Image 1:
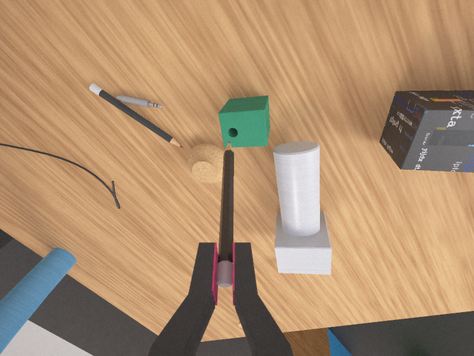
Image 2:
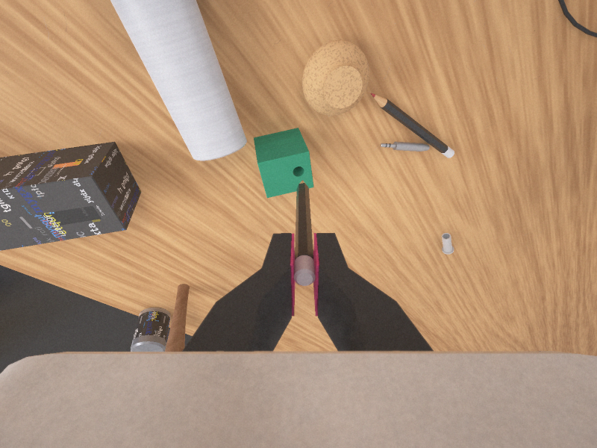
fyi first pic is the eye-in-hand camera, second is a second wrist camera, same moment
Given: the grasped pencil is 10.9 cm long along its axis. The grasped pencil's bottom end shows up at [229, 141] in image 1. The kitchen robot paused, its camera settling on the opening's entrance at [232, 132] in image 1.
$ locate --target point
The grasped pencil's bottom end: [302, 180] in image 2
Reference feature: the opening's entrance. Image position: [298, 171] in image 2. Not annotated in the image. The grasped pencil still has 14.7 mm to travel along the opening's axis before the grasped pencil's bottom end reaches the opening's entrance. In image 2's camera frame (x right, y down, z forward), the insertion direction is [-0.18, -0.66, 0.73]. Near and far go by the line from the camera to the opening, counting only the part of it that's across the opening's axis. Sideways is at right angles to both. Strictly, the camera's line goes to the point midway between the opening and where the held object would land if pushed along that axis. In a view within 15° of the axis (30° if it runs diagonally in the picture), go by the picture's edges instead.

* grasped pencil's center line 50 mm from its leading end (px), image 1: [227, 189]
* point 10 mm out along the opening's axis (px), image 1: [230, 137]
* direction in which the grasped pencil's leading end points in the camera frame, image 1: [0.00, -0.74, 0.67]
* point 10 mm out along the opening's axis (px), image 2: [301, 178]
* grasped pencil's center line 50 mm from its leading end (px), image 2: [303, 211]
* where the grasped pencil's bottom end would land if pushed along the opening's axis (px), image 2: [298, 170]
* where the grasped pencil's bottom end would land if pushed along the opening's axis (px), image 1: [232, 134]
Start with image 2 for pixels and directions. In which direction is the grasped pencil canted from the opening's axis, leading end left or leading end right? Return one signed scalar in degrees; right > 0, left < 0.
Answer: +6
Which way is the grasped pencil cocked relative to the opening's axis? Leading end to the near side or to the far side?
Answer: far side
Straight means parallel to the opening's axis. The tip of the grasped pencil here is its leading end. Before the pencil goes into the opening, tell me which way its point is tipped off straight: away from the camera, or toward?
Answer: Away
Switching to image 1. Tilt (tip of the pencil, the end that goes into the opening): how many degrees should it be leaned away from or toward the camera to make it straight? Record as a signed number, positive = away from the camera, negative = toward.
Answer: 8°
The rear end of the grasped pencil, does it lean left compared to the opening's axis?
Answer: no
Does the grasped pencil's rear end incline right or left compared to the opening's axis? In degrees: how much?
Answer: right, 15°
